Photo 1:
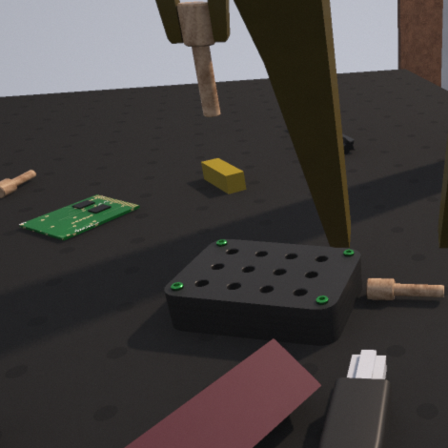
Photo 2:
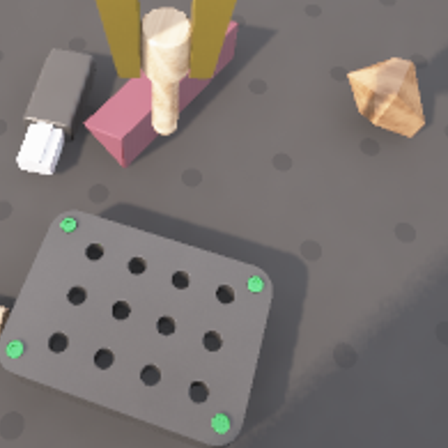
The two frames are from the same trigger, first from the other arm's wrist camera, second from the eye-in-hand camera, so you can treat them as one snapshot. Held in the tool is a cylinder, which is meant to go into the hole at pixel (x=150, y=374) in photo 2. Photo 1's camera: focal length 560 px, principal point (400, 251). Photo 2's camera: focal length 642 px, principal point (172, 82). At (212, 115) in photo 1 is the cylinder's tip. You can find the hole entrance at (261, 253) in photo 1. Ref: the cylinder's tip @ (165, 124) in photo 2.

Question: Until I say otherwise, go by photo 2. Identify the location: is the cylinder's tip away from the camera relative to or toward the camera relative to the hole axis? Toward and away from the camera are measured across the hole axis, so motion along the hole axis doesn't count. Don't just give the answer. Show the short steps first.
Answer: Photo 2: lower end at (165, 124), hole at (150, 374)
Photo 1: lower end at (212, 115), hole at (261, 253)
Let g be the gap along the axis, d the offset away from photo 2's camera, and s the offset to the right in photo 2
s ≈ 4.8 mm
In photo 2 it looks 48.2 mm out along the axis: 0.17 g + 0.98 d - 0.07 s = 48.2
In photo 1 it looks 45.5 mm out along the axis: 0.89 g - 0.45 d + 0.05 s = 45.5
Solving: g = 69.8 mm, d = 37.4 mm
=> Away
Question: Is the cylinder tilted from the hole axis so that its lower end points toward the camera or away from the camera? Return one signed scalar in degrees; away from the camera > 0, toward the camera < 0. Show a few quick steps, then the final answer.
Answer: Lower end at (165, 124)
30 mm back along its center line: (165, 35)
If it were straight, that would be at (165, 37)
The difference has a component of 2.3 px away from the camera
At about 4.47 px/mm, that's 2.3 / 4.47 = 0.5 mm
Its back end leans asin(0.5 / 30) = 1° that way, so its lower end points toward the camera
=> -1
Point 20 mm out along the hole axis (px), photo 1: (255, 211)
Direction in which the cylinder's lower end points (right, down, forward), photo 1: [0.01, 0.88, 0.48]
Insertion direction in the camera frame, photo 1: [0.01, 0.88, 0.47]
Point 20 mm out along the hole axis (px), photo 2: (149, 359)
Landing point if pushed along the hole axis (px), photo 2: (164, 241)
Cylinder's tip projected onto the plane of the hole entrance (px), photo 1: (243, 300)
